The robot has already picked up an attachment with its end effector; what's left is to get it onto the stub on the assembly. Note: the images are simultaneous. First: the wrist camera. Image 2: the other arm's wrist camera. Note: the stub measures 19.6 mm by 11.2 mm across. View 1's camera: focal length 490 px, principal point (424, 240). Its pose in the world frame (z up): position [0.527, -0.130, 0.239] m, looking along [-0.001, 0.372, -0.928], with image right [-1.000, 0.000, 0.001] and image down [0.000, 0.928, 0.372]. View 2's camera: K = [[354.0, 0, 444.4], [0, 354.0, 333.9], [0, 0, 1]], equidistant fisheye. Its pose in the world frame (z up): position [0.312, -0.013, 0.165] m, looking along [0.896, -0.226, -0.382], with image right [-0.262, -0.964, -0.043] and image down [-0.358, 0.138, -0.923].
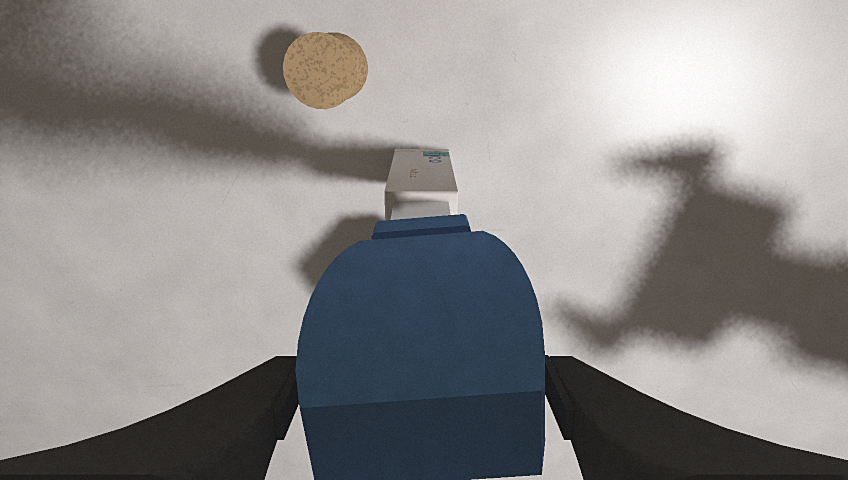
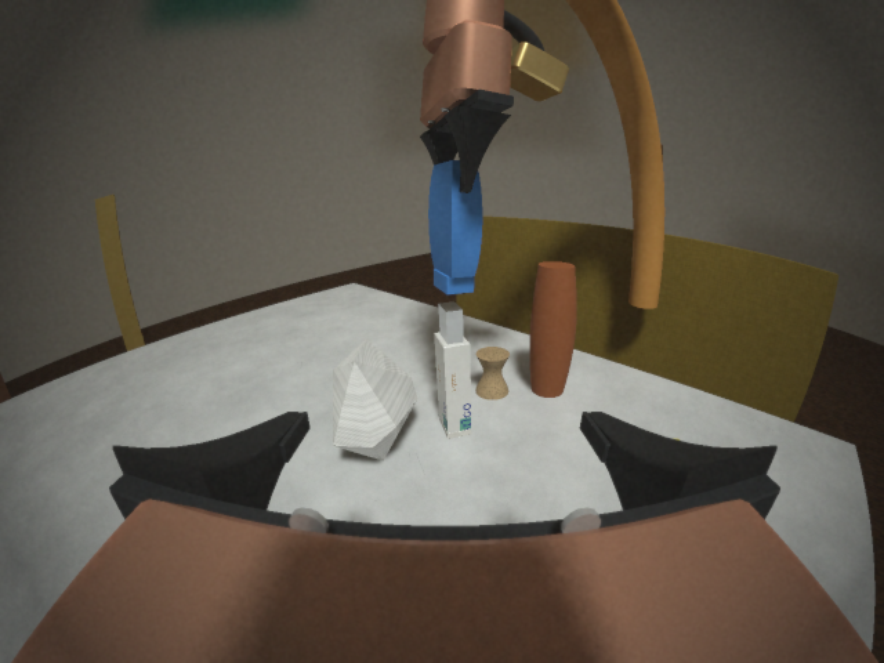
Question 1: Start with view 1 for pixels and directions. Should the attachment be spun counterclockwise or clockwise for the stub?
Clockwise
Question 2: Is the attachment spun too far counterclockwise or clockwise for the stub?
Counterclockwise
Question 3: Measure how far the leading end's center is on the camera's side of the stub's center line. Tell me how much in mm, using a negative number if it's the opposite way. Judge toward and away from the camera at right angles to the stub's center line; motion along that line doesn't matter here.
2.3
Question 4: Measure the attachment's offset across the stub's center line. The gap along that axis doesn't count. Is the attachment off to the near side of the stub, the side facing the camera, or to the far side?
near
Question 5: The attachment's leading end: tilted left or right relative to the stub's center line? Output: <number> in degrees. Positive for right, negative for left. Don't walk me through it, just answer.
0.0
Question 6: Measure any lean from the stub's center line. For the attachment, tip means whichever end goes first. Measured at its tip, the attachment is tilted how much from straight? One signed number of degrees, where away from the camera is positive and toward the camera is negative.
+2.5°
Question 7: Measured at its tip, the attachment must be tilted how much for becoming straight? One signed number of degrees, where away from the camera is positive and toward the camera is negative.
-2.5°
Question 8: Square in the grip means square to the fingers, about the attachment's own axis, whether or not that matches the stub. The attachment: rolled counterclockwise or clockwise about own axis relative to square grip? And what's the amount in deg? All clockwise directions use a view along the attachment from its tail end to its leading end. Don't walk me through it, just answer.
counterclockwise, 4.9°
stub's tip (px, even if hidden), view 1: (420, 238)
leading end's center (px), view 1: (423, 247)
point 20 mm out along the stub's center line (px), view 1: (420, 265)
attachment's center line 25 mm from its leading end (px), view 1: (423, 281)
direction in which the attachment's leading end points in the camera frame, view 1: [0.00, -0.33, 0.94]
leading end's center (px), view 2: (453, 288)
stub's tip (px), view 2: (450, 306)
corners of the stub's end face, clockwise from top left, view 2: (438, 303), (454, 301), (462, 309), (445, 312)
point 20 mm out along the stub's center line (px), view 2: (449, 277)
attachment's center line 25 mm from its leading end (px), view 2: (453, 250)
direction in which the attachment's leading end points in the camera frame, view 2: [0.00, 0.93, 0.37]
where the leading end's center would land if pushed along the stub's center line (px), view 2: (453, 306)
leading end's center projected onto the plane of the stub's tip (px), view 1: (423, 232)
